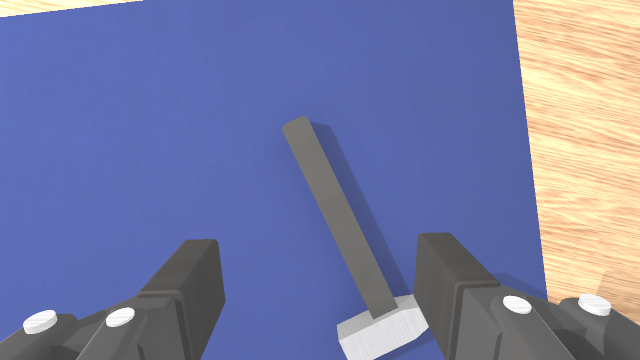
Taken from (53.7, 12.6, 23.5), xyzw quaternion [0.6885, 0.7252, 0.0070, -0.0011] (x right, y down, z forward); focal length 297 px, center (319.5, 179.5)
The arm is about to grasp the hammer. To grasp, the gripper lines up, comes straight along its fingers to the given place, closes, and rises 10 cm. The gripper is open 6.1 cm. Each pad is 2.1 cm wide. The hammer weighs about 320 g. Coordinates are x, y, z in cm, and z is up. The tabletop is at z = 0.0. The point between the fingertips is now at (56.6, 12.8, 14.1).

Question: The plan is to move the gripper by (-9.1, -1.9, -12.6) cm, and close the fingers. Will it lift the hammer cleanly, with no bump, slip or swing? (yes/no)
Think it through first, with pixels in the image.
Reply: Open fingertips: (256, 92) and (339, 90)
Their height above the table: 1.5 cm
Way in: clear.
Between the pads: nothing. They close 0.7 cm to the side of it.
Answer: no
